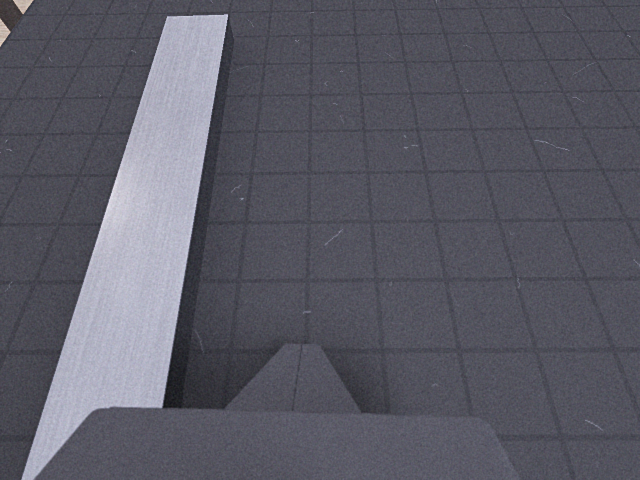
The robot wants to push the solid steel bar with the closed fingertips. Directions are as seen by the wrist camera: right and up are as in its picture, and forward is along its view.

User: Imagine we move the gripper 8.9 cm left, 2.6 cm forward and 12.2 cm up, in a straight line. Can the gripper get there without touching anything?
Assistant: Yes.
